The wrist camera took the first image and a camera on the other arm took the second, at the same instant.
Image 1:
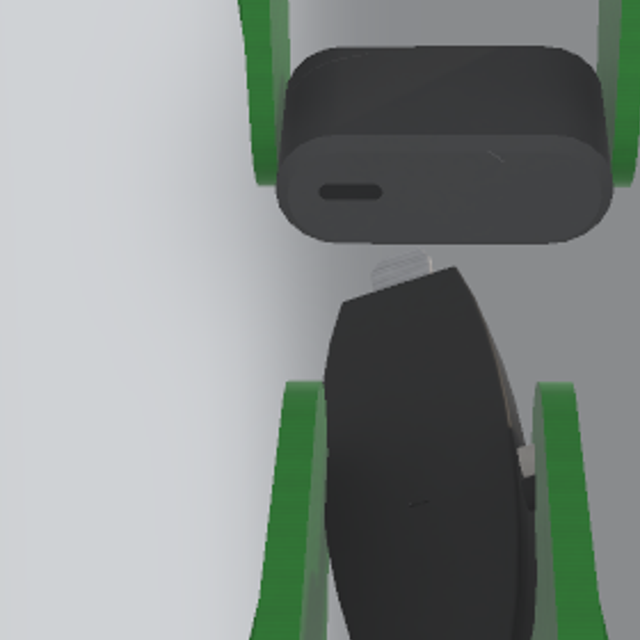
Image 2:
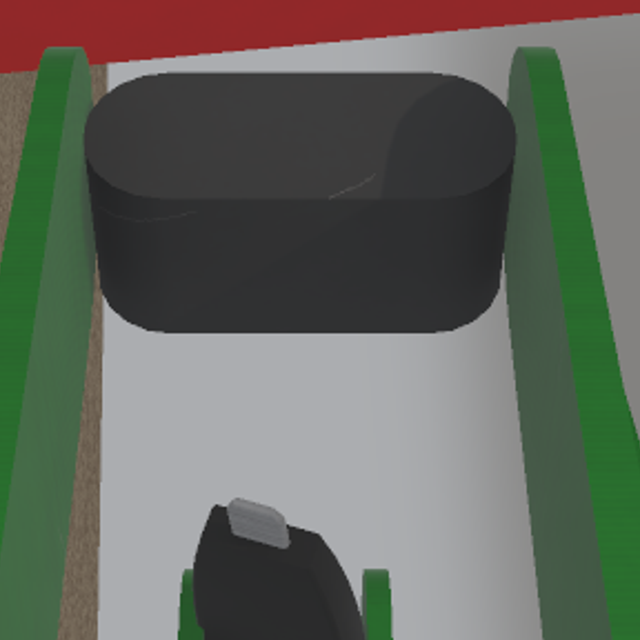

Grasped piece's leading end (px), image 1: (400, 257)
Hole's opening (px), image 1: (350, 192)
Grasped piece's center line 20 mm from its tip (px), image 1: (420, 439)
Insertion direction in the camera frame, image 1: [0.02, -0.63, 0.78]
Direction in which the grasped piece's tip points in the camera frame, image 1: [-0.07, -0.68, 0.73]
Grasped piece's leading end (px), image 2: (254, 506)
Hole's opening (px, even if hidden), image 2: (189, 285)
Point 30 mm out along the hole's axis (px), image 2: (203, 504)
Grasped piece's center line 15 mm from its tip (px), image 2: (272, 592)
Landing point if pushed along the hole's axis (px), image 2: (250, 362)
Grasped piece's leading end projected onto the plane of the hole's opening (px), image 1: (402, 124)
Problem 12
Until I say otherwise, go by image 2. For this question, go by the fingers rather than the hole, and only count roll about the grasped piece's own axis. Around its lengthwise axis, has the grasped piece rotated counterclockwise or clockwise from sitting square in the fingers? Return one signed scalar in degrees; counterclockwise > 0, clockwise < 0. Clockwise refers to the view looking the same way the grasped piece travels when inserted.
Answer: +19.3
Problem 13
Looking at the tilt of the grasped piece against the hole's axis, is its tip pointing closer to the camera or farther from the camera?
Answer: Closer
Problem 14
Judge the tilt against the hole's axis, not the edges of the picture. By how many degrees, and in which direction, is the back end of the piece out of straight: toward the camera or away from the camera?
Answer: 3.4°, away from the camera
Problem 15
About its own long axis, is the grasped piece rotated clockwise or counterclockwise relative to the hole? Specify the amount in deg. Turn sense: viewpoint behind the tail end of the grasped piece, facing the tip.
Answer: 19.5° counterclockwise
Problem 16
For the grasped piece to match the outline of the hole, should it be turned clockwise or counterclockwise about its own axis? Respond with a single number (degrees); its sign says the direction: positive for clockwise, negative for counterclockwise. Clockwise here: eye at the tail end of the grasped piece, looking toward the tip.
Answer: +19.5
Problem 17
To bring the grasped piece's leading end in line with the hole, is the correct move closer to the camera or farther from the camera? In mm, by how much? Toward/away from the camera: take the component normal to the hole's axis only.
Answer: 7.1 mm farther
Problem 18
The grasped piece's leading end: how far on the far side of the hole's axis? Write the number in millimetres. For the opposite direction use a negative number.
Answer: -7.1
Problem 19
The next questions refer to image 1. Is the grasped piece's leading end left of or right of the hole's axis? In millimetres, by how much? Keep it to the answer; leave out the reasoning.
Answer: 4.2 mm right
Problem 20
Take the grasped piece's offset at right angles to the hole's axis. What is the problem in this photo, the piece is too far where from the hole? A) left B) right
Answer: B
